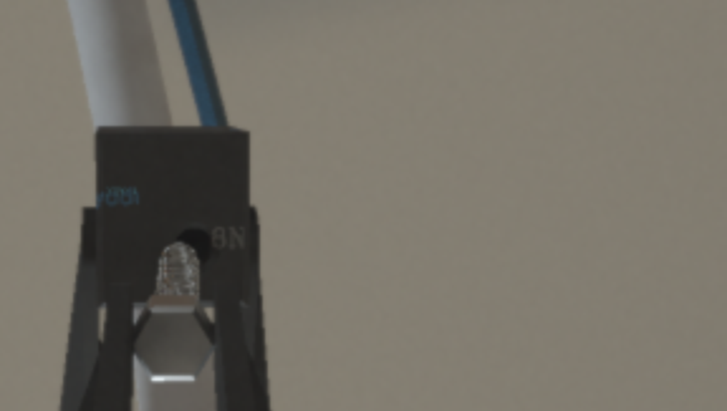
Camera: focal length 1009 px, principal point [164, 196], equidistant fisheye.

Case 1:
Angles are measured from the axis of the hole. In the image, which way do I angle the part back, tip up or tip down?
Tip down
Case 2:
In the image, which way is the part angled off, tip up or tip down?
Tip up
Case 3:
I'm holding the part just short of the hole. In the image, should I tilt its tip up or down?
Down
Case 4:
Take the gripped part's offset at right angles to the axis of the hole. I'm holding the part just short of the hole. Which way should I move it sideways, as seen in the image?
Right.
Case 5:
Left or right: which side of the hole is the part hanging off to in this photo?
left
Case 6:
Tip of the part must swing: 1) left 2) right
1
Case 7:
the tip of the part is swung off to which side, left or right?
right
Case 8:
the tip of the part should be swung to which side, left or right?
left
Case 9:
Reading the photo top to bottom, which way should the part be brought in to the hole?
Toward the top
